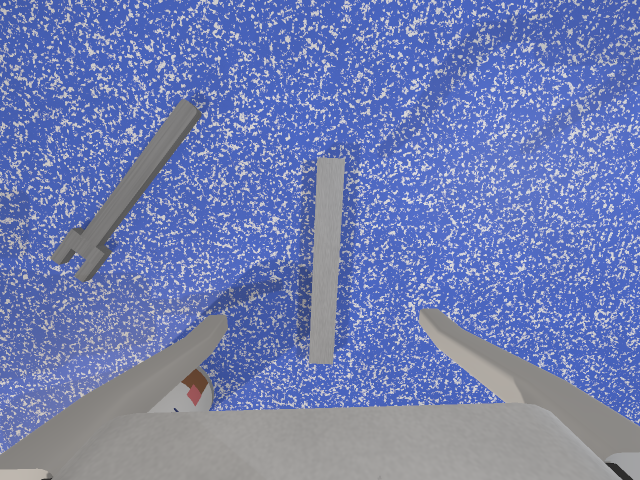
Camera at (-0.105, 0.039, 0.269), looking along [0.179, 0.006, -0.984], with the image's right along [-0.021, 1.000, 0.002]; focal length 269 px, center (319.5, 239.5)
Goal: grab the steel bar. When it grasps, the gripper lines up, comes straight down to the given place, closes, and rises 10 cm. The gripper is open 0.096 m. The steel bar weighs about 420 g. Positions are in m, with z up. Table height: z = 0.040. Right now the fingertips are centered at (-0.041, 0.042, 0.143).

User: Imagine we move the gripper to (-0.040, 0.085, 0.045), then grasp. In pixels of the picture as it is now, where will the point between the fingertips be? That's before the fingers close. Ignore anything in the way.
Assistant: (371, 268)

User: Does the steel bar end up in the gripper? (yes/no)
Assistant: no
